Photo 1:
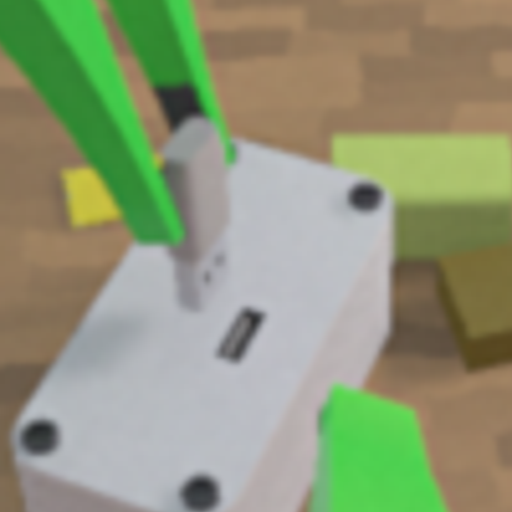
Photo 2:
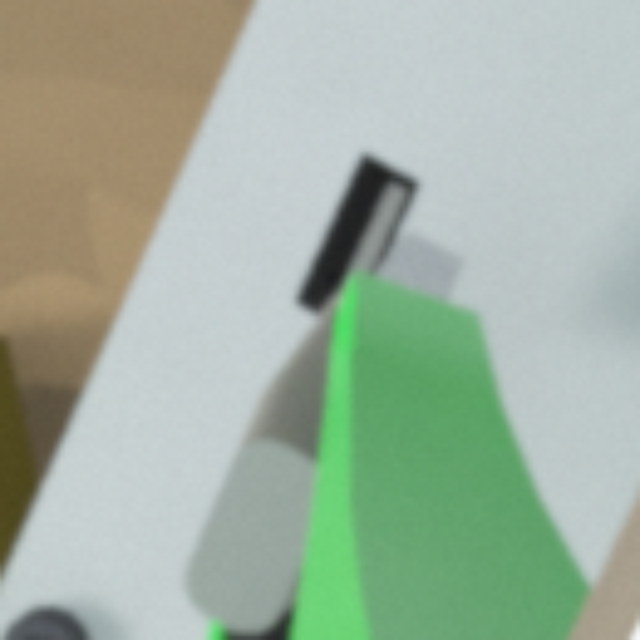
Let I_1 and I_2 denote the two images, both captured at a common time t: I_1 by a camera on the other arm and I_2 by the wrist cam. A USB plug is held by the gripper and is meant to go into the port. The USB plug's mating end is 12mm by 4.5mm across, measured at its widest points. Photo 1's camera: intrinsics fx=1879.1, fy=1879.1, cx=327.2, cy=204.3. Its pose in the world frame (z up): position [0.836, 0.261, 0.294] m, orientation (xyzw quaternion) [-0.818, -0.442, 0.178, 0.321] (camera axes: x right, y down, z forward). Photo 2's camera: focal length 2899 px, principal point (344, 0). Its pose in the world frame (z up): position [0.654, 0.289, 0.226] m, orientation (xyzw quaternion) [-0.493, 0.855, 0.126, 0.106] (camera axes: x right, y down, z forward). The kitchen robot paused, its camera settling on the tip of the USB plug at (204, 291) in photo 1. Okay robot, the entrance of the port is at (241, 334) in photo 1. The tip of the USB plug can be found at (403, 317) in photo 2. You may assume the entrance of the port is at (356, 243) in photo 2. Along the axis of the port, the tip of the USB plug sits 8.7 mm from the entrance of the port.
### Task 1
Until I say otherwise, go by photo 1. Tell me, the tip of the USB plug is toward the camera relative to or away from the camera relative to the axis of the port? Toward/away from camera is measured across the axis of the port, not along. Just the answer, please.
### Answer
Away
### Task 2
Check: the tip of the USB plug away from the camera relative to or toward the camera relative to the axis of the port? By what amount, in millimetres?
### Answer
3.3 mm away
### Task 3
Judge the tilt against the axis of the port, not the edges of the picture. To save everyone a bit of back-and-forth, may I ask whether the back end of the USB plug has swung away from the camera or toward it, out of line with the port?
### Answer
Away
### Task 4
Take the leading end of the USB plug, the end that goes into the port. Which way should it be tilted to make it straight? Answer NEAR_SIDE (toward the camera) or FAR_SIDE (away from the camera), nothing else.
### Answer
FAR_SIDE
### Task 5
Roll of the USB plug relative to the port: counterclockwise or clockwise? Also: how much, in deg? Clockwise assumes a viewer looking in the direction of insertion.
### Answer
0°
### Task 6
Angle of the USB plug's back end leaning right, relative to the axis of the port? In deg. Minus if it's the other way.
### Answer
-1
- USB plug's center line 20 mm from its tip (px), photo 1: (195, 199)
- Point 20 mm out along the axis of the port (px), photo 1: (236, 260)
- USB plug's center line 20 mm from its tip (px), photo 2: (317, 445)
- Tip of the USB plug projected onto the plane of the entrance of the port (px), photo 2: (439, 290)
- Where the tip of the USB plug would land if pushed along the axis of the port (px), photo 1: (207, 322)
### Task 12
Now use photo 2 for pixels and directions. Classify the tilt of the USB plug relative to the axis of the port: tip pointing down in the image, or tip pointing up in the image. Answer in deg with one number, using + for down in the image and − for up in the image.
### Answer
-10
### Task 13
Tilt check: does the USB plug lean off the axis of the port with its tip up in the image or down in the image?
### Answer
Up
